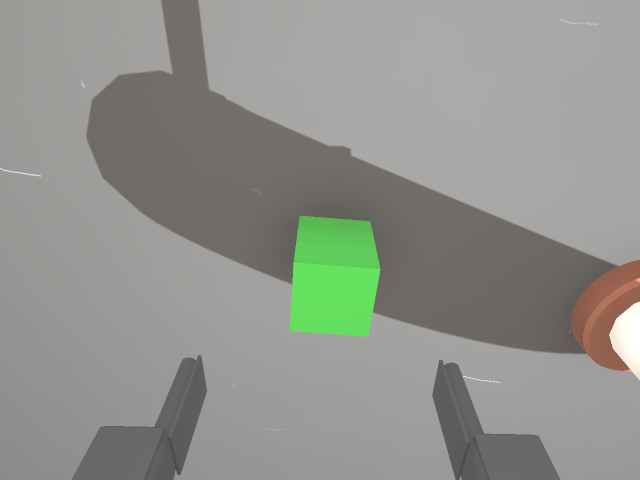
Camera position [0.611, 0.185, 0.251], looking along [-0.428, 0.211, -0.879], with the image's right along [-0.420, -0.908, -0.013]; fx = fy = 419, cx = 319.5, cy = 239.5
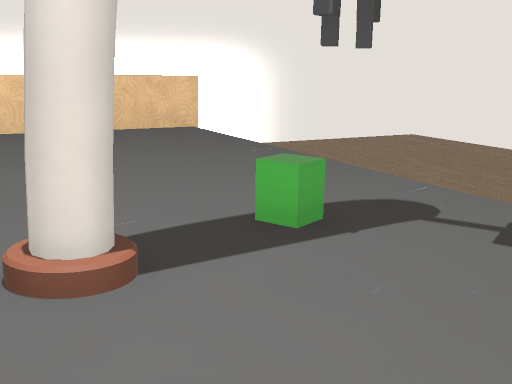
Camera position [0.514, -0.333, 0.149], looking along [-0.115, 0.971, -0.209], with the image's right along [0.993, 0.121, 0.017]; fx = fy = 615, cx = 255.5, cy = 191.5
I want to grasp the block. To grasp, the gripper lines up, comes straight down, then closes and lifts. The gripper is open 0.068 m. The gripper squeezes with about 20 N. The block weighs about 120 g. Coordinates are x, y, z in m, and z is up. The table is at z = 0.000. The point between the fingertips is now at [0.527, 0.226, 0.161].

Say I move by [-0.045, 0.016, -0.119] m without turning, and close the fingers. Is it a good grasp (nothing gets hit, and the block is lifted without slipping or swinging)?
Yes
